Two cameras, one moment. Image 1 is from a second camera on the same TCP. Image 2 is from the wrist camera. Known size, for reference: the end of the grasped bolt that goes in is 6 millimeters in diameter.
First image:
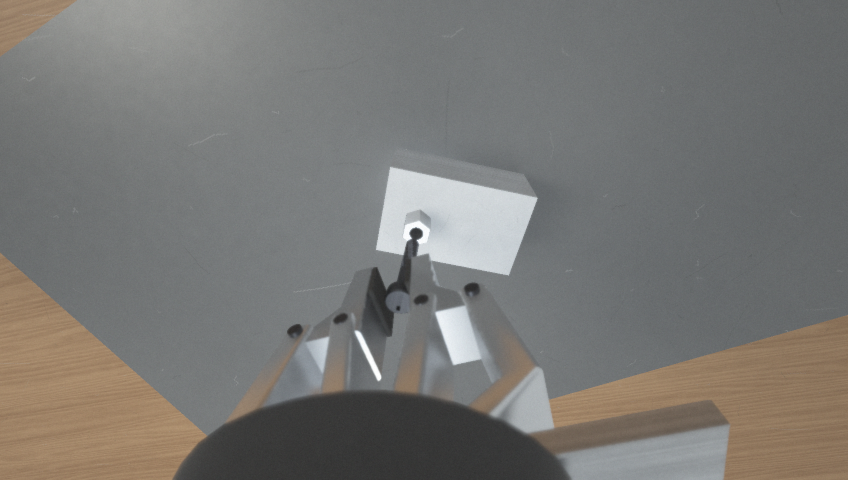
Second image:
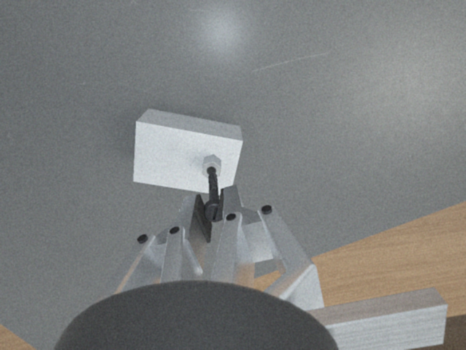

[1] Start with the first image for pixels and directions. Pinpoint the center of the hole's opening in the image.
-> x=416, y=233
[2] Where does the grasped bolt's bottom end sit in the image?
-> x=412, y=243
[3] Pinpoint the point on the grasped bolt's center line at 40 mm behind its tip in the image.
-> x=400, y=297
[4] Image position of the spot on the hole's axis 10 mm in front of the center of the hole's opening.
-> x=415, y=243
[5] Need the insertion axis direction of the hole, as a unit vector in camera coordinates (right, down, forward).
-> [0.03, -0.48, 0.88]
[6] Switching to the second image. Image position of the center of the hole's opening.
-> x=211, y=170
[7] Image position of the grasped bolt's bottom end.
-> x=212, y=176
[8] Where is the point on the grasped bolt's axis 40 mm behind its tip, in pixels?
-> x=214, y=210
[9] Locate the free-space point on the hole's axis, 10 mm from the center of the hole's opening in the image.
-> x=210, y=177
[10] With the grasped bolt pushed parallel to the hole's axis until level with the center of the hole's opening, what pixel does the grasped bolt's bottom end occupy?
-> x=213, y=170
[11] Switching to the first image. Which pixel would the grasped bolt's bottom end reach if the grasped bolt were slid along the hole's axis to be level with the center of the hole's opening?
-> x=413, y=234
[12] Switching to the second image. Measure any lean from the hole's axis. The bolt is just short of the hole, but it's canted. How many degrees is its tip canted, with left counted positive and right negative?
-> +3°
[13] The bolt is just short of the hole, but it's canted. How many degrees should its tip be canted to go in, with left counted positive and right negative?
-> -3°
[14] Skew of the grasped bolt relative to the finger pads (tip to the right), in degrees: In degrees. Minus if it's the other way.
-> -5
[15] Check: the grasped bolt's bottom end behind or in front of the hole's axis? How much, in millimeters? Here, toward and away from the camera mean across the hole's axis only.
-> In front, 0.7 mm
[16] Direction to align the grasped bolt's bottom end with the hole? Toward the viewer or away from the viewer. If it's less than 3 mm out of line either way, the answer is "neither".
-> neither
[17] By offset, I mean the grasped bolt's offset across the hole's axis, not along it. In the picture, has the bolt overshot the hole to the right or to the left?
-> It has overshot to the right.
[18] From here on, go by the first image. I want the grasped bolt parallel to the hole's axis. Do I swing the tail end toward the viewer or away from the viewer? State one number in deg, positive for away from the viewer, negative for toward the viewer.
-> -1
